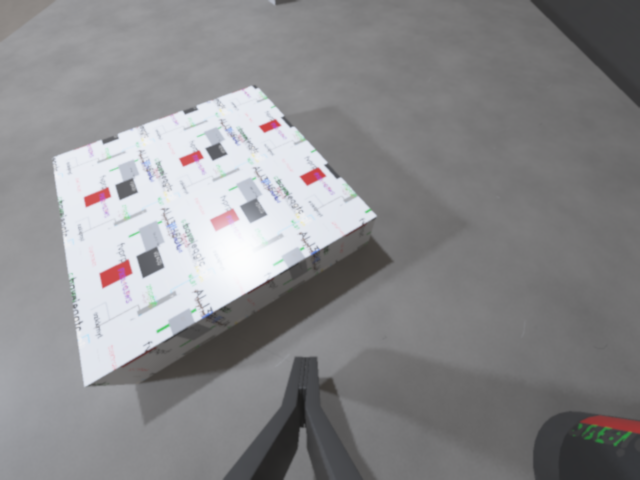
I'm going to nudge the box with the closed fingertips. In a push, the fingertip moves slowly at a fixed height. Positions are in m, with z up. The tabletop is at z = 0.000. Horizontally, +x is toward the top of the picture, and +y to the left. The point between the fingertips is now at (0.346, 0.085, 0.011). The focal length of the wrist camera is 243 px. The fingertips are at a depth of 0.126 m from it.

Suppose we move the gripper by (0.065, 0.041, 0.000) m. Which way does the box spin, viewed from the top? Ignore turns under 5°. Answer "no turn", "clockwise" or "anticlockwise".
no turn
